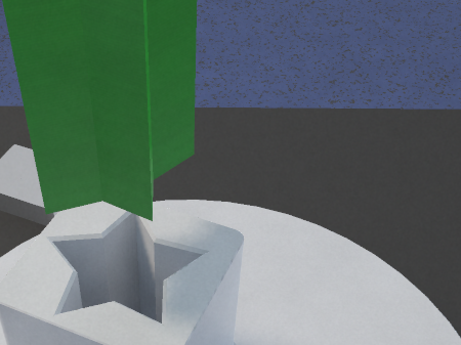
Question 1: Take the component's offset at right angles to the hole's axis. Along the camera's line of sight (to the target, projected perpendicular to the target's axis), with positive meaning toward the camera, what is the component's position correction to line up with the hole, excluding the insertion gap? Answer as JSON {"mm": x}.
{"mm": 6.3}

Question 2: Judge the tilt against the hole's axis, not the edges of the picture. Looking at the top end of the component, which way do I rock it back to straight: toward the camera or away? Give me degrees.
Away from the camera, 3°

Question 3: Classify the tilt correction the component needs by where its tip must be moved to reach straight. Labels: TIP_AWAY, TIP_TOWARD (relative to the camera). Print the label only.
TIP_TOWARD

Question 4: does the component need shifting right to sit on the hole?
yes
